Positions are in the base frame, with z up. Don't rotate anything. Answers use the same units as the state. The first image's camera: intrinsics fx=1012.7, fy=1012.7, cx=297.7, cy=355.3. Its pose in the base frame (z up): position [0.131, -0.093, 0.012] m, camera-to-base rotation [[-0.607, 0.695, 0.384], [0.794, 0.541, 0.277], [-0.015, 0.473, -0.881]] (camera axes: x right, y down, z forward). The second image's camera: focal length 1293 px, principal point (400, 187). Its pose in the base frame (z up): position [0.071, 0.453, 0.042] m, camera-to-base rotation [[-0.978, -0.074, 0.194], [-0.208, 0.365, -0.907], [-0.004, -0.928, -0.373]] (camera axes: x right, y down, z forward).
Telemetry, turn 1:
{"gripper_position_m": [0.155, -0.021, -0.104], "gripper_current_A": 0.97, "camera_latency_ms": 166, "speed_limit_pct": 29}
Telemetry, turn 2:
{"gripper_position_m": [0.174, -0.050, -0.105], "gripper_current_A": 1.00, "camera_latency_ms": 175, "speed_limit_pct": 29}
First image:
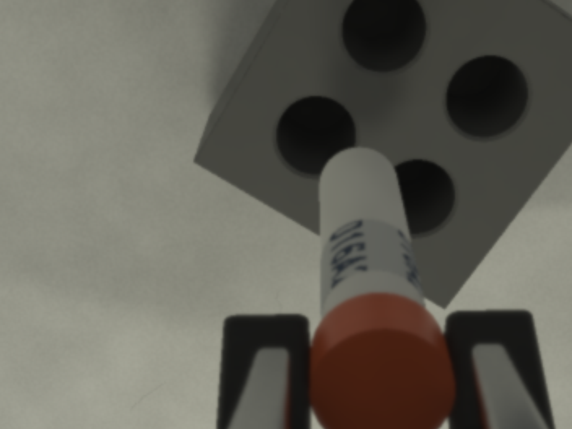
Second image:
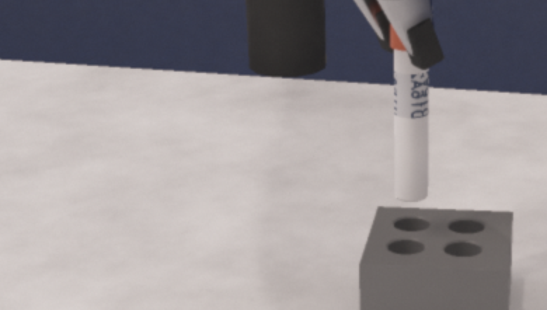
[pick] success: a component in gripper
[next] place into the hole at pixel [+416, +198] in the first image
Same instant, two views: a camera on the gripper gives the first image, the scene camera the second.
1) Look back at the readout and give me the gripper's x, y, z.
[0.174, -0.050, -0.105]
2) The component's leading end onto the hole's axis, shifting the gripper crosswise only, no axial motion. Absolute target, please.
[0.173, -0.035, -0.105]
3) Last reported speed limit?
29%
